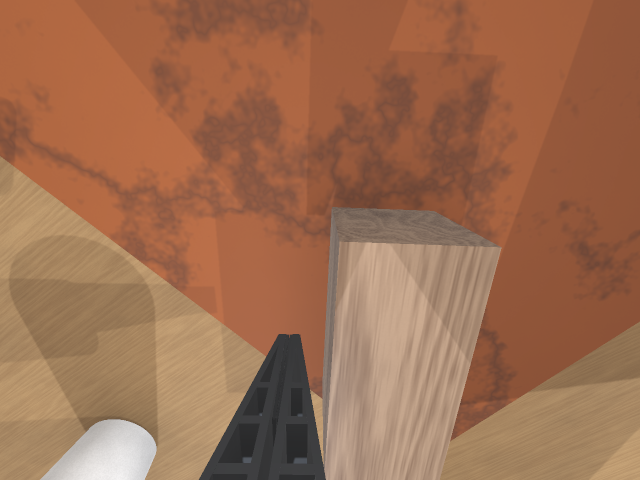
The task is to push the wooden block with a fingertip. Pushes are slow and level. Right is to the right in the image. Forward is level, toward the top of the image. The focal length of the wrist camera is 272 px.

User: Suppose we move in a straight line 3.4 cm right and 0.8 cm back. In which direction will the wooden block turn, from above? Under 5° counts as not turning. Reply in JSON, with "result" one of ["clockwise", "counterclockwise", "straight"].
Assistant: {"result": "straight"}
